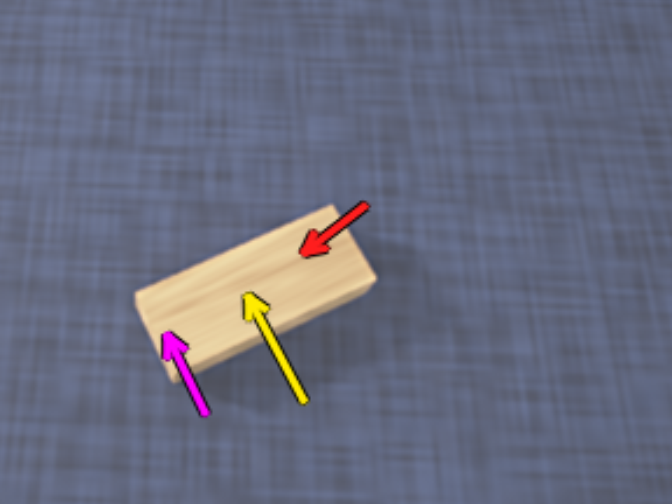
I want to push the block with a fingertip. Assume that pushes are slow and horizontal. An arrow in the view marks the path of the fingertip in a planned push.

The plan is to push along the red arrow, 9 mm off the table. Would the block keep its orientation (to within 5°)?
Yes.
